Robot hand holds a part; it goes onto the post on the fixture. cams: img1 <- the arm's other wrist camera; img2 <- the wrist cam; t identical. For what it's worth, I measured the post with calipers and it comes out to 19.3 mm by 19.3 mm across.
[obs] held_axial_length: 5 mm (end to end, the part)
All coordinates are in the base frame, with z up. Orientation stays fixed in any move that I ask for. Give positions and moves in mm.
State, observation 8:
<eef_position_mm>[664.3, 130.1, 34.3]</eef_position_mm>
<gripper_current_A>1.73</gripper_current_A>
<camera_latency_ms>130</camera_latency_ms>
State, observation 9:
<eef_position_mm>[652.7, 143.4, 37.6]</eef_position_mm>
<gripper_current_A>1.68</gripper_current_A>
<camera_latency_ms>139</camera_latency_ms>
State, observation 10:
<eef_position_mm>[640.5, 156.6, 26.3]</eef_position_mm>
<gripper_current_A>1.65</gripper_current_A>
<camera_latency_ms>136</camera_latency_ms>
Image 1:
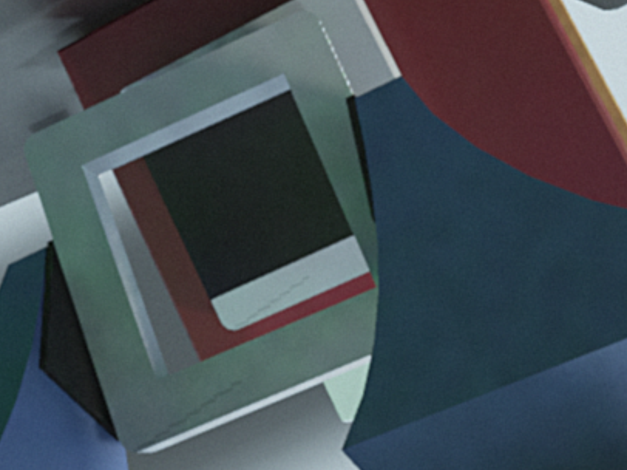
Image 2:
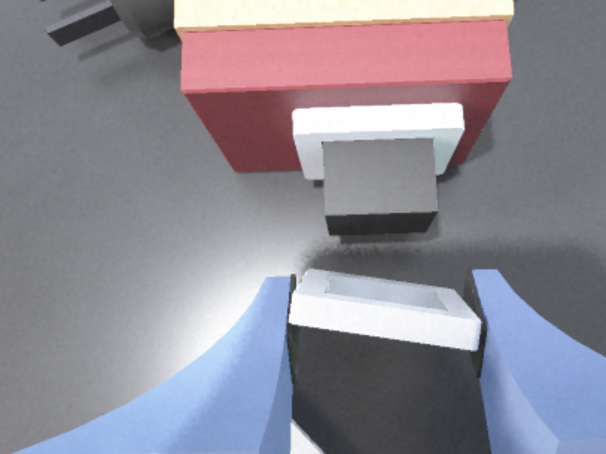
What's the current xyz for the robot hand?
[640.5, 156.6, 26.3]

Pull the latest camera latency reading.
136 ms

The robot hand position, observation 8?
[664.3, 130.1, 34.3]
